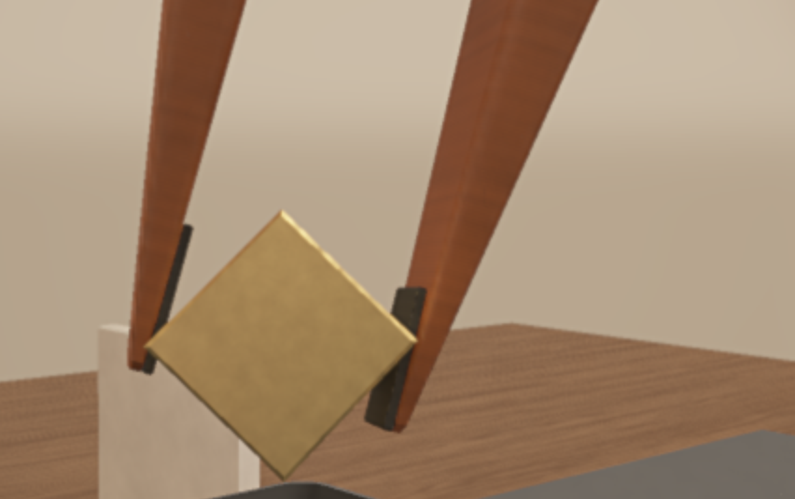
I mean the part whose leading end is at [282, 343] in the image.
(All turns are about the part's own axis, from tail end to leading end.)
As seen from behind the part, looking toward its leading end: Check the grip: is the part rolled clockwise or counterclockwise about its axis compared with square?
counterclockwise
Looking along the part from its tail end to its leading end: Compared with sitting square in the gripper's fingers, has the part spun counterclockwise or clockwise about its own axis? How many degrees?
counterclockwise, 30°
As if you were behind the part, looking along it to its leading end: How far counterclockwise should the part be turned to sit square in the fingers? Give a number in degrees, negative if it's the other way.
-30
